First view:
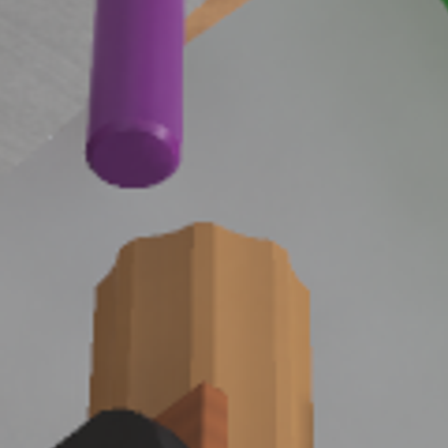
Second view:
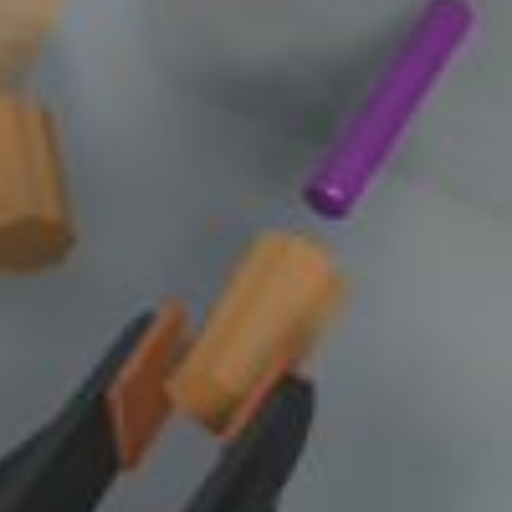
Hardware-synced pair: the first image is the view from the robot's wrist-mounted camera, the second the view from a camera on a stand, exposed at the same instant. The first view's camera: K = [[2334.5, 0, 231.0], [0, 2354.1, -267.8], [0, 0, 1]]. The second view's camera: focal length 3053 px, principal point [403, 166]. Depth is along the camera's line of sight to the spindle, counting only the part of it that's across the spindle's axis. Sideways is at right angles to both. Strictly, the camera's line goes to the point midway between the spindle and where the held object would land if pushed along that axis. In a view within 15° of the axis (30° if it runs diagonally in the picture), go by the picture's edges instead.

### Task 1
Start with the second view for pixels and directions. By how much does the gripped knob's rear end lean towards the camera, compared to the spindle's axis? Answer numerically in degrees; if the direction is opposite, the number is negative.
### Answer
-1

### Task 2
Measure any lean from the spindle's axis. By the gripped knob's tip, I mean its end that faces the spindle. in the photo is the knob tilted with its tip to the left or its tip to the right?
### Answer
left

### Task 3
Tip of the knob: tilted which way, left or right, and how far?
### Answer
2° to the left

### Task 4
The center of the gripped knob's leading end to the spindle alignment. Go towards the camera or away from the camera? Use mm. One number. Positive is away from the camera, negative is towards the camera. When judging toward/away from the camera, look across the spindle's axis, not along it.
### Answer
4.7

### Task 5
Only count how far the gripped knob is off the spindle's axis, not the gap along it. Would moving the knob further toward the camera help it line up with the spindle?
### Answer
No

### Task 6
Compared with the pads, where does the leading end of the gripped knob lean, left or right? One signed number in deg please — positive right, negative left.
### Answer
-1

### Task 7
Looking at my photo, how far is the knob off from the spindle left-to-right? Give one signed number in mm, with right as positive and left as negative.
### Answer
+1.7 mm

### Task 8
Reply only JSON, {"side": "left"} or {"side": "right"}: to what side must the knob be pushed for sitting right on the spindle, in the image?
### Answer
{"side": "left"}

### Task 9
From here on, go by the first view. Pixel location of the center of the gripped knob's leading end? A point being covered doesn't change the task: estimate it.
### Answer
[202, 291]

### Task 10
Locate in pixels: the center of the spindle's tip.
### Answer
[133, 159]

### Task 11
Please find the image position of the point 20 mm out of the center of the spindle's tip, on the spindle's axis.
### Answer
[123, 389]

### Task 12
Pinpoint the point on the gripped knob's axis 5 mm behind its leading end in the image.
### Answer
[201, 354]

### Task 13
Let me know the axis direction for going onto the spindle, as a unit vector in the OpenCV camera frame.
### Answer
[0.00, -0.57, 0.82]

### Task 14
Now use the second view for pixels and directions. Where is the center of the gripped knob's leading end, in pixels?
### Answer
[299, 264]

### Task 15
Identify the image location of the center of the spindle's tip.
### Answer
[323, 203]

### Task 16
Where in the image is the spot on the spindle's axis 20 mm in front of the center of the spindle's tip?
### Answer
[250, 313]

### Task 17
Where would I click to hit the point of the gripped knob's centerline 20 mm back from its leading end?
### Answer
[227, 383]

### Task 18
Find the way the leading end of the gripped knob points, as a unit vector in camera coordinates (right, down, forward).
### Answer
[0.43, -0.73, 0.53]

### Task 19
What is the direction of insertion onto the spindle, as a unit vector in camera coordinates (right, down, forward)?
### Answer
[0.46, -0.70, 0.55]

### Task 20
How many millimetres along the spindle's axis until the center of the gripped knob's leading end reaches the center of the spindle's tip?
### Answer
12.6 mm

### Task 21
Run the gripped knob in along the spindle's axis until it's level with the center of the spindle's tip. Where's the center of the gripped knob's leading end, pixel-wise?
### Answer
[344, 195]

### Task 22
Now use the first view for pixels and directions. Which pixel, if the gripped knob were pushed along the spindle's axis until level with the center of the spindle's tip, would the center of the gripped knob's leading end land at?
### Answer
[203, 152]

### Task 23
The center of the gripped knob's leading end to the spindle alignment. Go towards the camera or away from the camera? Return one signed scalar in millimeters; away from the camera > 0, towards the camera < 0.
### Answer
0.9

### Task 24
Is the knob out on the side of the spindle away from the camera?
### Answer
No
